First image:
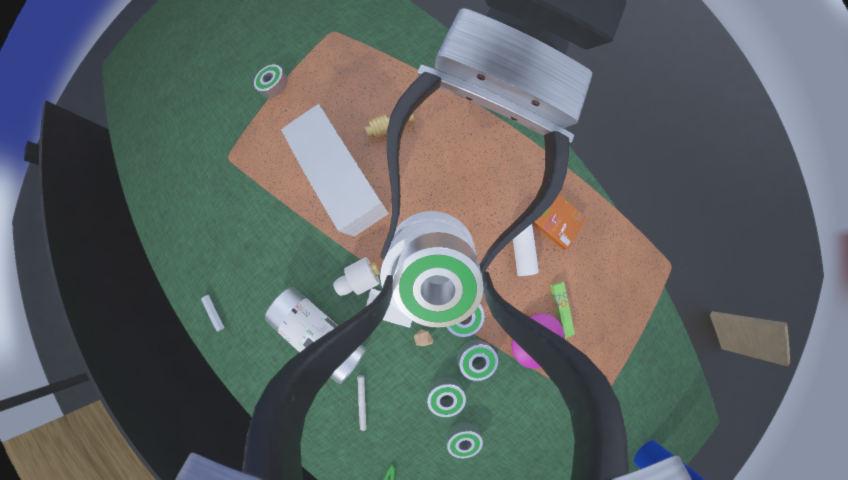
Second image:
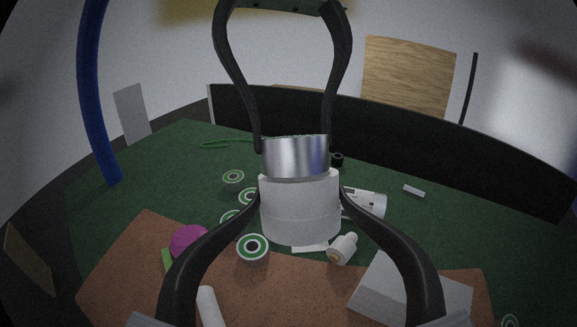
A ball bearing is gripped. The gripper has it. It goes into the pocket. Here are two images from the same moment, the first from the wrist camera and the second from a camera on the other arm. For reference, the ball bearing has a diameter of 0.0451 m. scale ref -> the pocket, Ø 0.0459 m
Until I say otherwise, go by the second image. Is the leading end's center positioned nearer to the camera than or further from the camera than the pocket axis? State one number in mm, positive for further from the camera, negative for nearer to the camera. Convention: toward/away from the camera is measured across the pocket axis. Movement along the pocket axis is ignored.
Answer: -9.6

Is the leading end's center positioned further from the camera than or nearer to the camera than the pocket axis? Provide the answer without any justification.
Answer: Nearer

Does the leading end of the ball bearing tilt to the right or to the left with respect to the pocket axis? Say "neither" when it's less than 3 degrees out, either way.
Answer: neither
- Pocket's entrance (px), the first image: [429, 280]
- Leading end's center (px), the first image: [438, 270]
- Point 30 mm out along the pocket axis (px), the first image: [427, 308]
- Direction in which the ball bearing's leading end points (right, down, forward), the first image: [0.02, -0.36, 0.93]
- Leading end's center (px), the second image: [295, 169]
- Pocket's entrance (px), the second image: [298, 172]
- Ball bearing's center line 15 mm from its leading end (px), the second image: [294, 147]
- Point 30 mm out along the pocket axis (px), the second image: [295, 130]
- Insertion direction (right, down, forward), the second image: [0.06, 0.98, 0.18]
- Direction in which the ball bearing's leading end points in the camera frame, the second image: [0.06, 0.98, 0.18]
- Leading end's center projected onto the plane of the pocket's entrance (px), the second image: [295, 175]
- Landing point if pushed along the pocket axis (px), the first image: [438, 267]

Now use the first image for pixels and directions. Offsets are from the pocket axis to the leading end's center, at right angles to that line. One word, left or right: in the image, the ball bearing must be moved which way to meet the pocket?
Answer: left

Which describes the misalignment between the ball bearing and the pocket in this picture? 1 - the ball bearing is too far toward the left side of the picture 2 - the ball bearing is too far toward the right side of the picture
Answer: 2
